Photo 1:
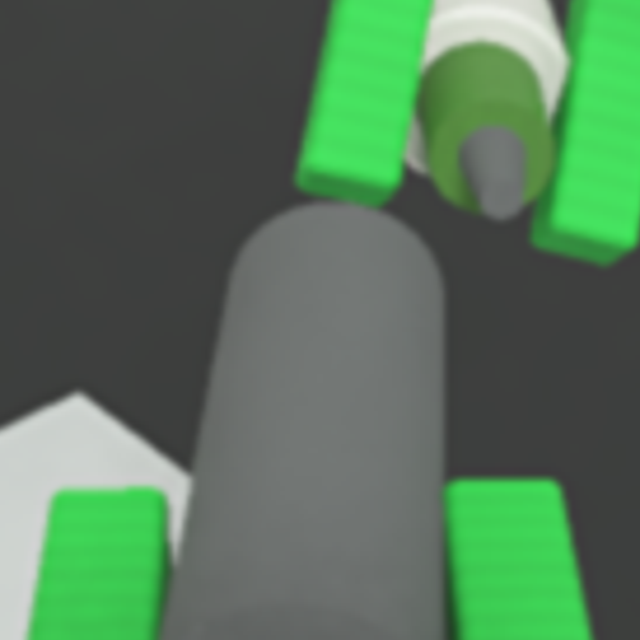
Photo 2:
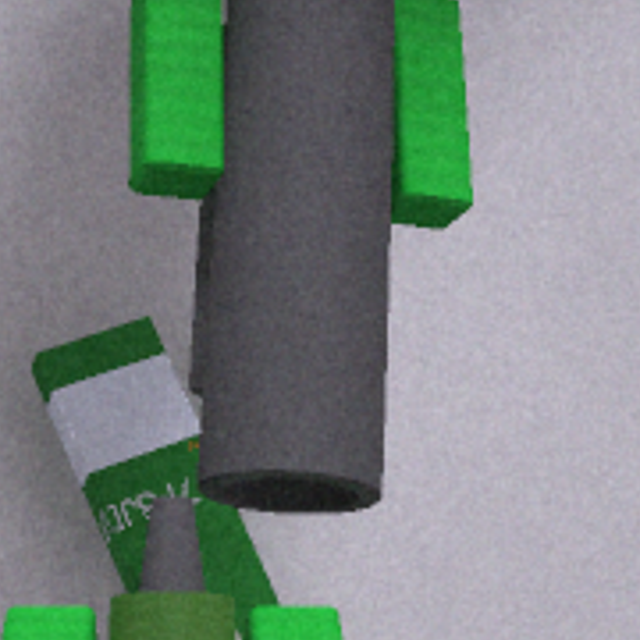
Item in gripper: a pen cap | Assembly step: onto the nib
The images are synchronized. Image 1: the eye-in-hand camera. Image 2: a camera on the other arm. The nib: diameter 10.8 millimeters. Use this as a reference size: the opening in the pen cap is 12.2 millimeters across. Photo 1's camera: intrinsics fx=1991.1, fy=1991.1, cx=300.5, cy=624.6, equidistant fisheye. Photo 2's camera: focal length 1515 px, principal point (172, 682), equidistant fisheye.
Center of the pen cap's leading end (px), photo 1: (336, 298)
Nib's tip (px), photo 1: (501, 199)
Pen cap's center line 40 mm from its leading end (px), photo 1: (304, 619)
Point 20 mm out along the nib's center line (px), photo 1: (530, 325)
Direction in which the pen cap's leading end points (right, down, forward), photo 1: [0.06, -0.60, 0.80]
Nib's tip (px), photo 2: (172, 499)
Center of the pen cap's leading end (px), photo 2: (289, 495)
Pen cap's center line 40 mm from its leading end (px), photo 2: (307, 81)
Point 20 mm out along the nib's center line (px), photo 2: (172, 261)
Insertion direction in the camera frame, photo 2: [0.00, 1.00, -0.07]
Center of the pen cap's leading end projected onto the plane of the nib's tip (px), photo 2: (289, 522)
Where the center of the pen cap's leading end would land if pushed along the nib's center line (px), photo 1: (335, 283)
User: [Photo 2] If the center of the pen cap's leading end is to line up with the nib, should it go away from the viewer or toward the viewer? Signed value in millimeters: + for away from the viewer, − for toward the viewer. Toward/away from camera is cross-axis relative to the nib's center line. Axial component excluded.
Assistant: -10
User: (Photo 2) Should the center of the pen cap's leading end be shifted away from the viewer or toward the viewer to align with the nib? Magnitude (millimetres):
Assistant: Toward, 10 mm
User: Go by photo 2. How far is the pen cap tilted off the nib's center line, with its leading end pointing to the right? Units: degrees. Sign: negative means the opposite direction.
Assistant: -4
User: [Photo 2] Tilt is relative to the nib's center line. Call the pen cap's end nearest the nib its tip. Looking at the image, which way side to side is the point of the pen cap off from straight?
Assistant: Left
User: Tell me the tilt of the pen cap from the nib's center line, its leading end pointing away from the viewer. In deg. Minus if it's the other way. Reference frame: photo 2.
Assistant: -1
